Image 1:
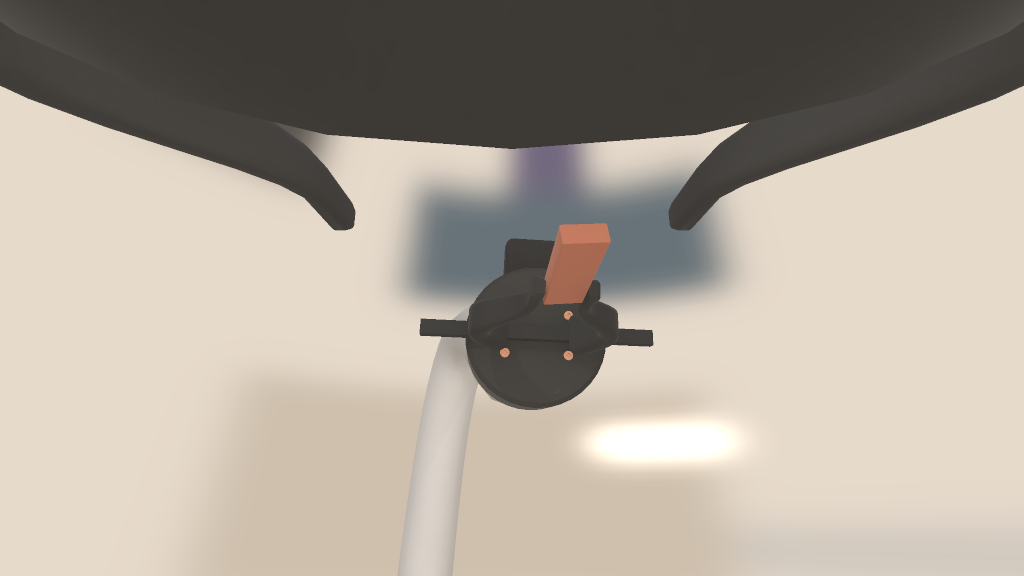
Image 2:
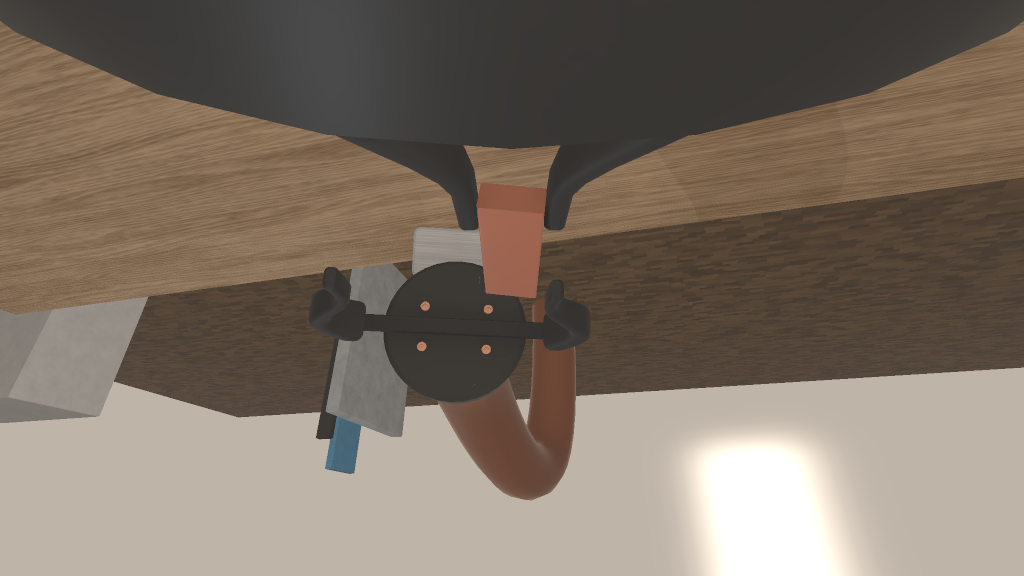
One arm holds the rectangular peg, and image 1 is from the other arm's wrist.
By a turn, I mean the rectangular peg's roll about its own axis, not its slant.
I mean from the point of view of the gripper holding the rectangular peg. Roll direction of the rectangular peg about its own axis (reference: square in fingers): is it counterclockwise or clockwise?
Clockwise
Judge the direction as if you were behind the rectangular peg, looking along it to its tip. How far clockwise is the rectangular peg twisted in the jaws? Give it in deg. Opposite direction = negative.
6.6
